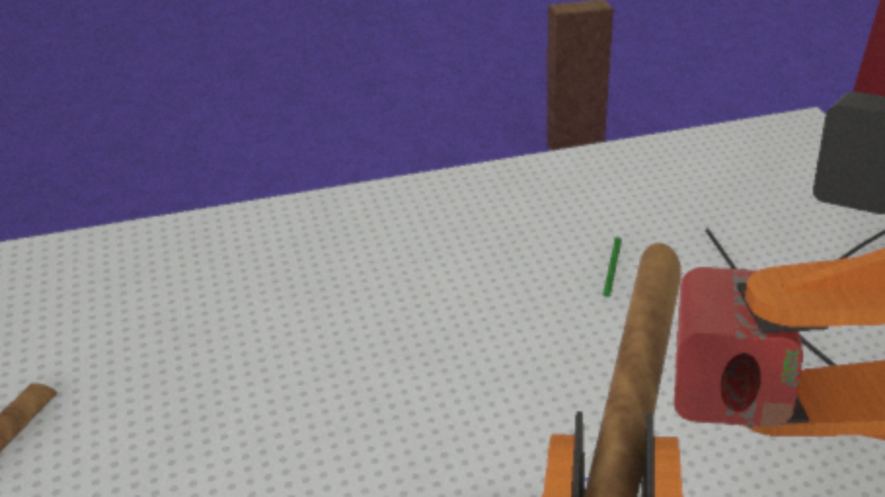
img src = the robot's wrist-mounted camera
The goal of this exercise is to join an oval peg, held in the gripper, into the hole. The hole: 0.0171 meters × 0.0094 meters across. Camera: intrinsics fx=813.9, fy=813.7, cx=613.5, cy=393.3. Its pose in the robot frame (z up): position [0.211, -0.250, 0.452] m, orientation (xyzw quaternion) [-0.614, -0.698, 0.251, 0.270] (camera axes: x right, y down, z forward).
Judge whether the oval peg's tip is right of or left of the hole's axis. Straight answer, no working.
Left
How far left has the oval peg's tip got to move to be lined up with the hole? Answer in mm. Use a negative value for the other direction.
-17.3
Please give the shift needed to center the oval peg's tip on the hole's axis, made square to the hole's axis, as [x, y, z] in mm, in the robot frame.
[5.5, 22.4, -31.4]
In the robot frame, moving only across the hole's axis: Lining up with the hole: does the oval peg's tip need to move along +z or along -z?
-z
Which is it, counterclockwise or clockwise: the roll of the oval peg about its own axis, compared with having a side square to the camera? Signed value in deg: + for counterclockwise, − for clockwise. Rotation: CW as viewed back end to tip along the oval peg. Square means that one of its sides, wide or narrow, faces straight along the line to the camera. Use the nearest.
+7.4
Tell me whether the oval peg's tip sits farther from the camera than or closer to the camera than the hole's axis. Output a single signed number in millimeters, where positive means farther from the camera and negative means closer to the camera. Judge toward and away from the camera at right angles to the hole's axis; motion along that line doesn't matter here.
-35.0
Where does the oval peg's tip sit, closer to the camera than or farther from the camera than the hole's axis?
Closer
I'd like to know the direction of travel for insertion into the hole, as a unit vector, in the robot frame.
[-0.98, 0.00, -0.17]
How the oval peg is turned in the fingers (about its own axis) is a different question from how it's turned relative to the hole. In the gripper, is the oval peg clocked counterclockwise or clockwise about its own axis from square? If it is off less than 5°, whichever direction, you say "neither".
neither
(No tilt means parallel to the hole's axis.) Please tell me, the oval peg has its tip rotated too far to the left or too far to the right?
Too far to the right.
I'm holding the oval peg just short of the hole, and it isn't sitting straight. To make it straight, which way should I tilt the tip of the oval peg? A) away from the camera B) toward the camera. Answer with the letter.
A
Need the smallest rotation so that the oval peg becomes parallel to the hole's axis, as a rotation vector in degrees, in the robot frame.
[-1, -19, 5]
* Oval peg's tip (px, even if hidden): (660, 270)
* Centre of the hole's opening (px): (740, 383)
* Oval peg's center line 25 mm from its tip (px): (639, 368)
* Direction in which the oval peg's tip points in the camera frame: [0.19, -0.81, 0.55]
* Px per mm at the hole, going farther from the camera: 3.5
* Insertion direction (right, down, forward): [0.09, -0.59, 0.80]
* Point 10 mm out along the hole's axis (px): (742, 408)
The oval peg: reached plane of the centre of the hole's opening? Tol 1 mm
No
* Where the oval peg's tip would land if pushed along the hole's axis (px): (662, 249)
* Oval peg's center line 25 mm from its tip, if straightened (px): (654, 336)
